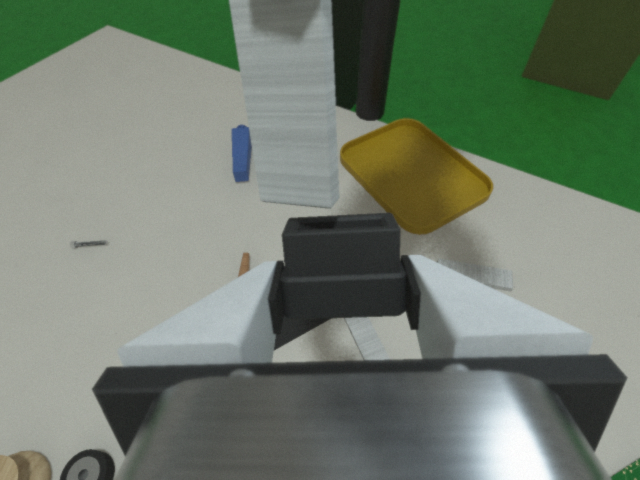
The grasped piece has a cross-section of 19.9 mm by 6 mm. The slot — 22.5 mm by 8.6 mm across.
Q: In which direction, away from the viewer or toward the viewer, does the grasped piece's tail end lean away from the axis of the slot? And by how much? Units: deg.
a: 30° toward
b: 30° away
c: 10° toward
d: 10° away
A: c

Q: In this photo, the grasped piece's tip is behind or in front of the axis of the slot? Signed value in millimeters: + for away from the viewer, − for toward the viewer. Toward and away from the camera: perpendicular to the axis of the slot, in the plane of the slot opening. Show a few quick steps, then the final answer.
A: Leading end at x=299, y=201, slot at x=339, y=222
Gap along the axis ≈ 6.4 mm
Pushed straight in, it lands at x=301, y=225
Its miss has a component of 0.1 px toward the viewer
Scale that way ≈ 1.07 px/mm
Offset = 0.1 / 1.07 = 0.1 mm
=> -0.1

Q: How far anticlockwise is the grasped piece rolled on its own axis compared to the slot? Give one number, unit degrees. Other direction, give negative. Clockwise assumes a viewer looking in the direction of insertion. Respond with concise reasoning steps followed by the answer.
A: Across its leading end, its midline runs from x=268, y=198 to x=333, y=204
Matched to the slot, that would run from x=264, y=203 to x=335, y=199
So it's rolled about 20° clockwise
=> -20

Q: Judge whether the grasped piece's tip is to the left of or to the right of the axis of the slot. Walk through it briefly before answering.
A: Leading end at x=299, y=201, slot at x=339, y=222
Gap along the axis ≈ 6.4 mm
Pushed straight in, it lands at x=301, y=225
Its miss has a component of 38.4 px to the left
Scale that way ≈ 3.75 px/mm
Offset = 38.4 / 3.75 = 10.2 mm
=> Left

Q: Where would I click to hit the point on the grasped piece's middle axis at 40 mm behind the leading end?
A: x=282, y=24

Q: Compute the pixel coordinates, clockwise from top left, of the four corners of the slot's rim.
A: x=299, y=220, x=380, y=216, x=384, y=225, x=296, y=229

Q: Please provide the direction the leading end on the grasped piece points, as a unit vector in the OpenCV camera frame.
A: [0.07, 0.86, 0.50]

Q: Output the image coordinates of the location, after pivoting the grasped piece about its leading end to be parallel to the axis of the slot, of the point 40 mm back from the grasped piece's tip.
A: x=285, y=27
